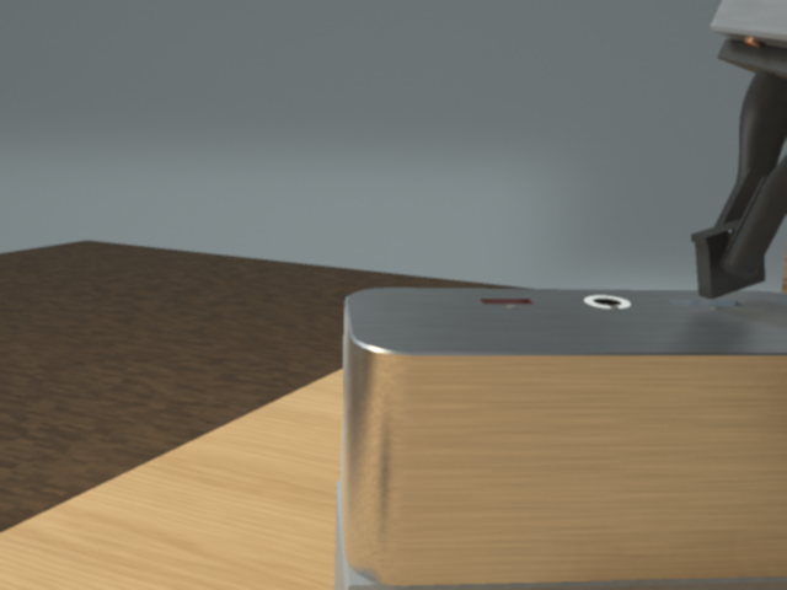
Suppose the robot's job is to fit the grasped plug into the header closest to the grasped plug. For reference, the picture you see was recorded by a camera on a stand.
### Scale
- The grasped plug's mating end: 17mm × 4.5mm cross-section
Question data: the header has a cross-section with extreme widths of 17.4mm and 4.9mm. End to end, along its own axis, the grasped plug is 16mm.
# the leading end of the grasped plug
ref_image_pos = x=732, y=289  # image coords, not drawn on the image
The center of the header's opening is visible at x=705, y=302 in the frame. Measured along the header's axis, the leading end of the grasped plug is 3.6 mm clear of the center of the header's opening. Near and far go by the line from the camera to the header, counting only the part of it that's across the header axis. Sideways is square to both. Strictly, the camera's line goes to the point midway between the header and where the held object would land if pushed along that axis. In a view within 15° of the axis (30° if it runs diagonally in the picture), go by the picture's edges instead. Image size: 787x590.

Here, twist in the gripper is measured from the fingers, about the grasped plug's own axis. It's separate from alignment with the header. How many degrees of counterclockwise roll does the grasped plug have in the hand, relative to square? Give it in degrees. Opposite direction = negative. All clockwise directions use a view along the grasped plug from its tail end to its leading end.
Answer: +28.9
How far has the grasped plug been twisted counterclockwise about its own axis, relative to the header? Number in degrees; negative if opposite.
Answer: +19.2
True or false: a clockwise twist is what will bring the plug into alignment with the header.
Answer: True
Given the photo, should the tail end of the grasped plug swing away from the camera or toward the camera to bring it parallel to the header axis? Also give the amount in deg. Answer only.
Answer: away, 5.2 degrees
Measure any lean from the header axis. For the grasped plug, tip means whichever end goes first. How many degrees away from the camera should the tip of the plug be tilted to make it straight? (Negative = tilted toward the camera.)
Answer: -5.2°
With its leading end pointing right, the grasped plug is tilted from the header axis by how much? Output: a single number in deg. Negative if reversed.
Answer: +10.2
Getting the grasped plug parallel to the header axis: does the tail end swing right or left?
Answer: right
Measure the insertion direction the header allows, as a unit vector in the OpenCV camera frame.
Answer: [-0.04, 0.96, 0.27]
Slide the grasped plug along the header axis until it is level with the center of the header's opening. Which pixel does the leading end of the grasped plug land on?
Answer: x=730, y=303
